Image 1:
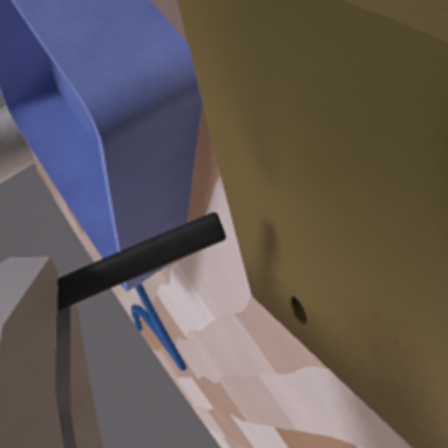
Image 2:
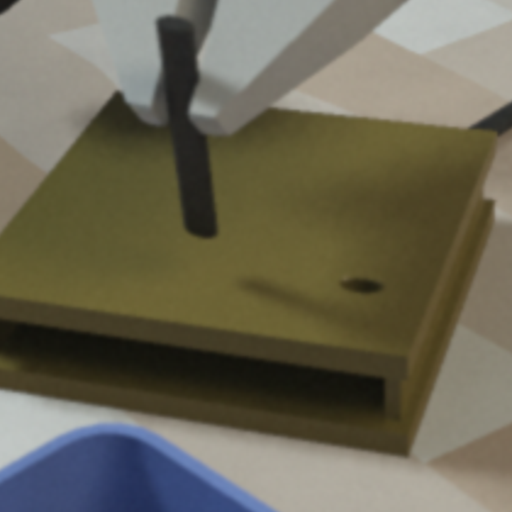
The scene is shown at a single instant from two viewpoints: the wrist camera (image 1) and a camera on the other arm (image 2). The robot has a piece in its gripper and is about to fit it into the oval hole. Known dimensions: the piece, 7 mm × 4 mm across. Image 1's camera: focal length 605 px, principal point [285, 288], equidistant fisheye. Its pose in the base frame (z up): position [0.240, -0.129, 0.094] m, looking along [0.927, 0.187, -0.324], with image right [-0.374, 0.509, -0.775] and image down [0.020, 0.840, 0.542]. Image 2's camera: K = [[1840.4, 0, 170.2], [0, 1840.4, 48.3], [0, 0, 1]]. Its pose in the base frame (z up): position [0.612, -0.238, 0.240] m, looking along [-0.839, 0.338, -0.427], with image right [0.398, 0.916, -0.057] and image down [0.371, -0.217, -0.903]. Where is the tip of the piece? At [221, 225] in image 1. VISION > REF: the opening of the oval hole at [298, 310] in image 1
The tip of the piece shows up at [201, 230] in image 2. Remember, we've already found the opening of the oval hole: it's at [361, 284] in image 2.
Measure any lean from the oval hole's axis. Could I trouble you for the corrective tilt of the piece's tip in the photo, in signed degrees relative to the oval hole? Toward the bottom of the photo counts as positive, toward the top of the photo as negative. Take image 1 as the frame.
-12°
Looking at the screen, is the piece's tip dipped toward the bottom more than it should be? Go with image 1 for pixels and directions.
Yes
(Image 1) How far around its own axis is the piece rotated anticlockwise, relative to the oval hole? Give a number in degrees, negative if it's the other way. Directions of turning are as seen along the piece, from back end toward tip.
-9
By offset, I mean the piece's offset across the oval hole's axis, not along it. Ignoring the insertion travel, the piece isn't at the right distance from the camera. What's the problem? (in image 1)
It's too close to the camera.
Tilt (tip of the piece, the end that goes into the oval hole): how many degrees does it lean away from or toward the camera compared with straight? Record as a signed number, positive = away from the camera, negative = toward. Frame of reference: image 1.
-14°
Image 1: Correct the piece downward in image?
Yes
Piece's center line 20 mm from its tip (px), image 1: [115, 269]
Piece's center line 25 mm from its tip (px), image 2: [189, 138]
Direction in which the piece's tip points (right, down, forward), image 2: [0.10, 0.72, 0.68]
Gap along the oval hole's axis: 10 mm
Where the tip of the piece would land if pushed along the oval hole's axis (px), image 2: [203, 275]
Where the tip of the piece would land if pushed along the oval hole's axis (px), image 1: [266, 197]
